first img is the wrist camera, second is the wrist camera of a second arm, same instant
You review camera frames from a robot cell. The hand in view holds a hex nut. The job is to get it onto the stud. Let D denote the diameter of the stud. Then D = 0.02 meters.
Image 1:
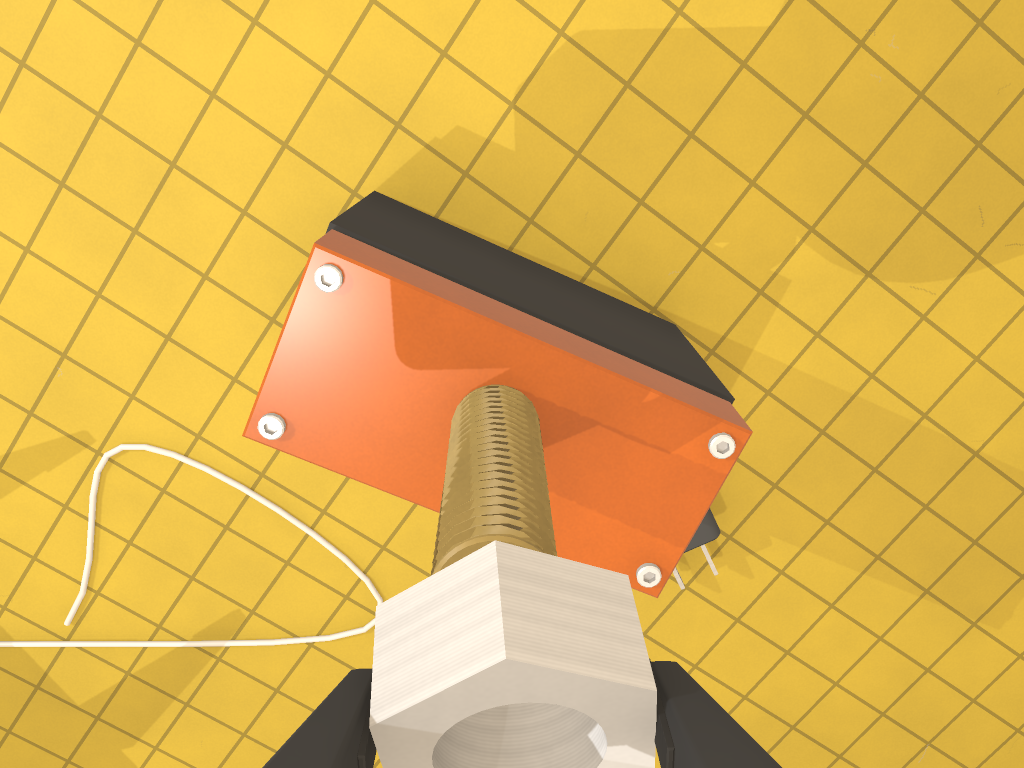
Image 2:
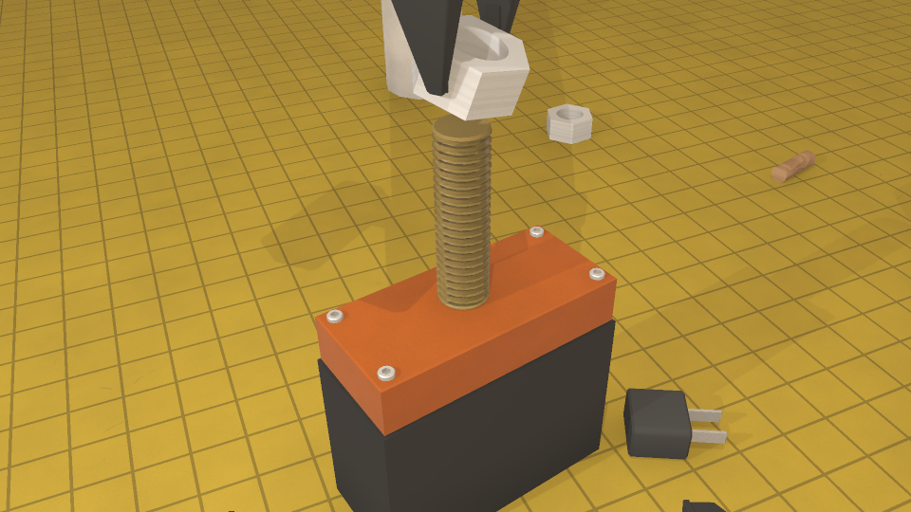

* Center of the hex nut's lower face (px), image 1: (508, 634)
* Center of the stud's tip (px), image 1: (495, 595)
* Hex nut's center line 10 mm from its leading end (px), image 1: (515, 701)
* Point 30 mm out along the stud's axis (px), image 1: (494, 742)
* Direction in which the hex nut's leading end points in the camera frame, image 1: [-0.08, -0.60, 0.80]
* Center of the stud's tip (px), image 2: (461, 125)
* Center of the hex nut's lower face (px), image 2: (460, 89)
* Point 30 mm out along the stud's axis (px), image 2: (460, 35)
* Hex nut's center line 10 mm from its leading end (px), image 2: (470, 62)
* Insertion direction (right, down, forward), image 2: [0.01, 0.82, 0.57]
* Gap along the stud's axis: 11.3 mm
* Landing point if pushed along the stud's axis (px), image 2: (461, 122)
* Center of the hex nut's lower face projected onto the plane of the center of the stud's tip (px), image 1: (507, 588)
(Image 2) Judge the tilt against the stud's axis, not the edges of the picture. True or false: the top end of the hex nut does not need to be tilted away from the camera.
False
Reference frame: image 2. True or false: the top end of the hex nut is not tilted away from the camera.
True
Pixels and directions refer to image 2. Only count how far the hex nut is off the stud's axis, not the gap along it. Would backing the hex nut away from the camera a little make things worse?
Yes
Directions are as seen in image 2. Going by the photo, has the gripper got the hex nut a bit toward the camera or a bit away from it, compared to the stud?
A bit away from the camera, 2.2 mm.
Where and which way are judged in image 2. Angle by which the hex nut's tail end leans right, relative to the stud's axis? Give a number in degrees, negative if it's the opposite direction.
17
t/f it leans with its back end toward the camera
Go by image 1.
false
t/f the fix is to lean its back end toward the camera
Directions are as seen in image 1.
true
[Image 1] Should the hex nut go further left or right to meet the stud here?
left
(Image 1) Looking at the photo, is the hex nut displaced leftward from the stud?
No
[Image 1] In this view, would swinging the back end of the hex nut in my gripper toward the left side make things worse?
No
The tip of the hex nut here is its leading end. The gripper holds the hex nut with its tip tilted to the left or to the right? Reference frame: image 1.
The tip is tilted to the left.
